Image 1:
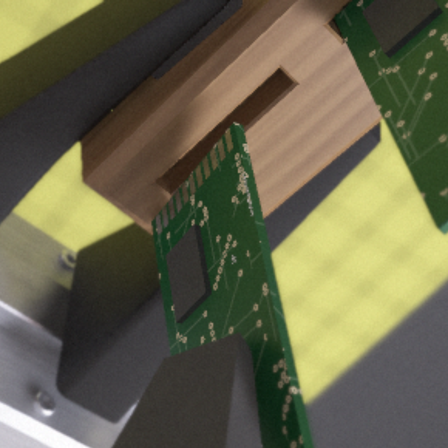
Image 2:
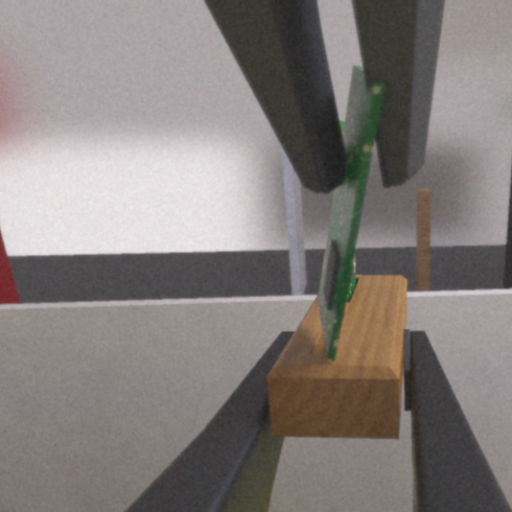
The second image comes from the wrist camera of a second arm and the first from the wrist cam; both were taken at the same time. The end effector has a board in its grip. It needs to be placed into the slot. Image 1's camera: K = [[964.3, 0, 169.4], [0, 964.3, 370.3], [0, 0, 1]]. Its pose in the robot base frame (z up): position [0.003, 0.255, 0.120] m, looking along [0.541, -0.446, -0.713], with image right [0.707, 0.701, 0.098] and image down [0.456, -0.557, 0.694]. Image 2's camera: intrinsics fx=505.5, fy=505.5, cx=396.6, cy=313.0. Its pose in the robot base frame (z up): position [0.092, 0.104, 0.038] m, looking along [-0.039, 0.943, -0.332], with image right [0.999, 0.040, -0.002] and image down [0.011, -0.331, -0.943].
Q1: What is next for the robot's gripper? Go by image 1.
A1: Tilt the board's back end 16° closer to the camera, pivoting on its tip. Roll it 16° clockwise, as seen from its back end. Shift the board 5 mm right and 4 mm closer to the camera. Then push it straight in.
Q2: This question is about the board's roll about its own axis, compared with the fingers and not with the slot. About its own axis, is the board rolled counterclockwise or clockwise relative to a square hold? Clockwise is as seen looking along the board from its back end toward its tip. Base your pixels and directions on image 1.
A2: counterclockwise
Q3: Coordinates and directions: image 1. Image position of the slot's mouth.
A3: (222, 135)
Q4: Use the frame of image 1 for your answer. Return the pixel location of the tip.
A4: (194, 175)
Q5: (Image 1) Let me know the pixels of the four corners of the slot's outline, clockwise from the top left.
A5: (155, 183), (279, 69), (295, 83), (170, 196)
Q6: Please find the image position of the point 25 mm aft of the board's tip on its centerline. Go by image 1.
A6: (219, 313)
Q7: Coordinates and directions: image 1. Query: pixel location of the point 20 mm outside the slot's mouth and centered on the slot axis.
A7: (242, 213)
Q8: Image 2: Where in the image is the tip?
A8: (325, 330)
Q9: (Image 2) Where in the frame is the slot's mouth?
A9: (329, 330)
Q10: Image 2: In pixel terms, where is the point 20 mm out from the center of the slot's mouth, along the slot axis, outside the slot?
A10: (325, 248)
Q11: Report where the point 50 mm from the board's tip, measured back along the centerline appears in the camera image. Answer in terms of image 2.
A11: (363, 95)
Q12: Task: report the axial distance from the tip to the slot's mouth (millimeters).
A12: 3 mm
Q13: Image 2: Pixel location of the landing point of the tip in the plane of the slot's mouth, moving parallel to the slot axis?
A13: (326, 341)
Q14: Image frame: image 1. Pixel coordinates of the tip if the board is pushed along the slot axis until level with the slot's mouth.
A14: (192, 165)
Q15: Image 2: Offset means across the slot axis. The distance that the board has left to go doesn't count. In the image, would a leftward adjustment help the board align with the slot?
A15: No
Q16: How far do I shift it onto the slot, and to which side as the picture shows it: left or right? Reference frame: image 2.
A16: 1 mm to the right
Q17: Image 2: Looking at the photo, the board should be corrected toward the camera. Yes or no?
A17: No
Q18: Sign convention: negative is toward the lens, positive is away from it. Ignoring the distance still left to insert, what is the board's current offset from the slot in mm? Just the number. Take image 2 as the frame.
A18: -7
